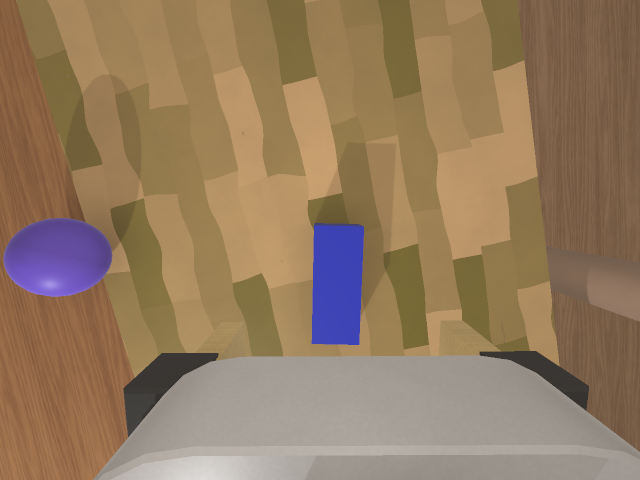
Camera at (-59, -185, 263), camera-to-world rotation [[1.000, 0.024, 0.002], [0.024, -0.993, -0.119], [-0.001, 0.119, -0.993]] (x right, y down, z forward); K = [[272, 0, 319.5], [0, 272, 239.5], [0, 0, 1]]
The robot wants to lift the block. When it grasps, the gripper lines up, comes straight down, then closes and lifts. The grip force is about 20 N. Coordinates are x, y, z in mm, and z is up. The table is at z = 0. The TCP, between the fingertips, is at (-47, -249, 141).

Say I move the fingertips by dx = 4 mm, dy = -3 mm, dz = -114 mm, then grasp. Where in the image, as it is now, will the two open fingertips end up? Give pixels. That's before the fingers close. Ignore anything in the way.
(284, 283) and (387, 283)

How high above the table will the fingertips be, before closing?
27 mm

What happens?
It's held firmly, and lifts cleanly.

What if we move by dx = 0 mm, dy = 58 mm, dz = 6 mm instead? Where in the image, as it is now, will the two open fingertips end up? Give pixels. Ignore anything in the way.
(240, 224) and (455, 222)

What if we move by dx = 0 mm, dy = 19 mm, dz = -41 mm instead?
(263, 282) and (412, 281)

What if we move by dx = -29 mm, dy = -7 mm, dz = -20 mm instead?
(202, 337) and (369, 337)

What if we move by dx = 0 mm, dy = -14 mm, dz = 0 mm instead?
(245, 372) and (436, 371)

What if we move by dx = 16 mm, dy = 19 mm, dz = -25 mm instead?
(285, 291) and (450, 290)

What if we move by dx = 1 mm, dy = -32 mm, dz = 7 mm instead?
(243, 418) and (441, 417)

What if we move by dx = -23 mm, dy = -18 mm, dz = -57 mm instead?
(235, 327) and (368, 327)

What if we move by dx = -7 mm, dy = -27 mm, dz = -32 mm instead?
(247, 361) and (400, 360)
